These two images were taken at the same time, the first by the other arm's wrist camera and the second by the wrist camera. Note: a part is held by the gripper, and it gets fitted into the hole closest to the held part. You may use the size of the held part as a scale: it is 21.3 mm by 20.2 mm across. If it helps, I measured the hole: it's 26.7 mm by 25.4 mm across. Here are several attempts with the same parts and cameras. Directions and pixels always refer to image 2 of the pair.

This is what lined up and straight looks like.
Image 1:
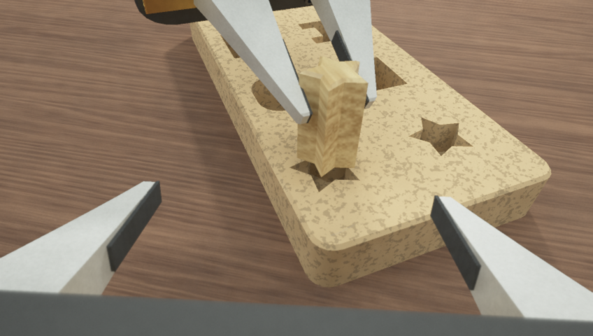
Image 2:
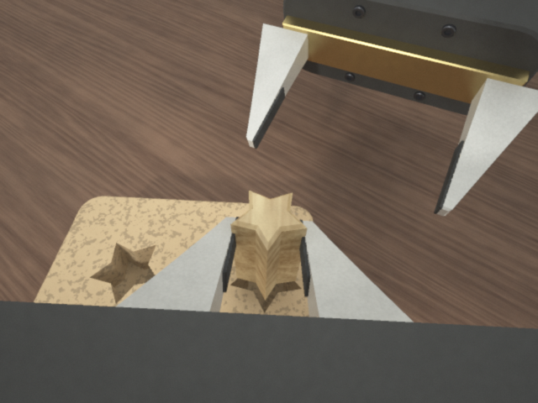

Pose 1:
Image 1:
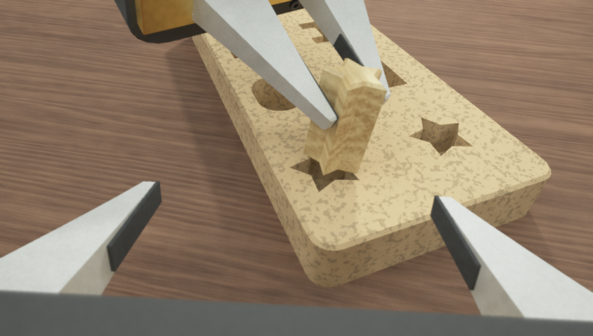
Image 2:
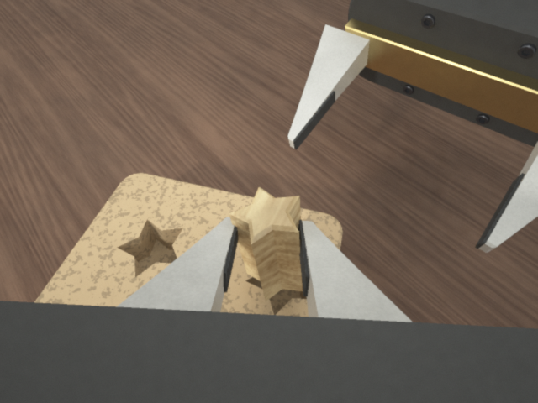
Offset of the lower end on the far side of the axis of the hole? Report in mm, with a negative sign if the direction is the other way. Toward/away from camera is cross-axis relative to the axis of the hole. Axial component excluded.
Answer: +0.1

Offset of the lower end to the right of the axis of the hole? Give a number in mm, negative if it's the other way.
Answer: -2.3

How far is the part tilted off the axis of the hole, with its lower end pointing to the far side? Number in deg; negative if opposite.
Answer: -3

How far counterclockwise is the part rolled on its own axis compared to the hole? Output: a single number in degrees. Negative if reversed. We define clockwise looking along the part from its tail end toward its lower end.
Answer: -8
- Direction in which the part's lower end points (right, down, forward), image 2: [0.10, 0.66, 0.74]

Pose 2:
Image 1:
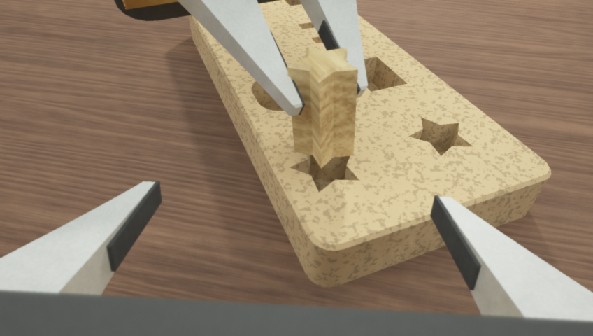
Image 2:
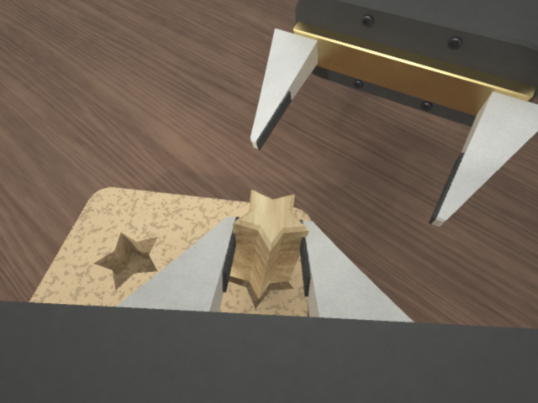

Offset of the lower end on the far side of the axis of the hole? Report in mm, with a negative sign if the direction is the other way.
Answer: -2.0

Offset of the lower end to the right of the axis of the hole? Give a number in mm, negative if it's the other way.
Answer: -0.1

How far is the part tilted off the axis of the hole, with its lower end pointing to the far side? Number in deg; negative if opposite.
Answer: +1

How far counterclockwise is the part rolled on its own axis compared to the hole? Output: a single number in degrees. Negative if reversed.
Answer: +4
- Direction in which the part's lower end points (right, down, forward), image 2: [-0.11, 0.60, 0.79]

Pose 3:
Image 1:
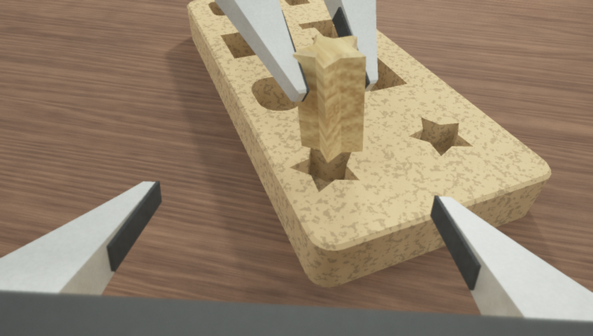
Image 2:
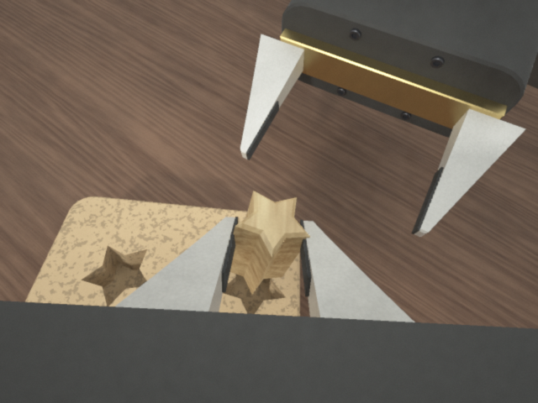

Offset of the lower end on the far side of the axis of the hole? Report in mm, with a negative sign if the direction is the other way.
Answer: +2.3

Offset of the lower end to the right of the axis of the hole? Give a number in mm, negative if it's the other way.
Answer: -0.9

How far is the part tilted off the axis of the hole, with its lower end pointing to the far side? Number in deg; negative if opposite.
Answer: +2

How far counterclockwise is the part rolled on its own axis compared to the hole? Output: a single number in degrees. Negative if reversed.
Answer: 0
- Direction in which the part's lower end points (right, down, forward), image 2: [-0.19, 0.52, 0.83]
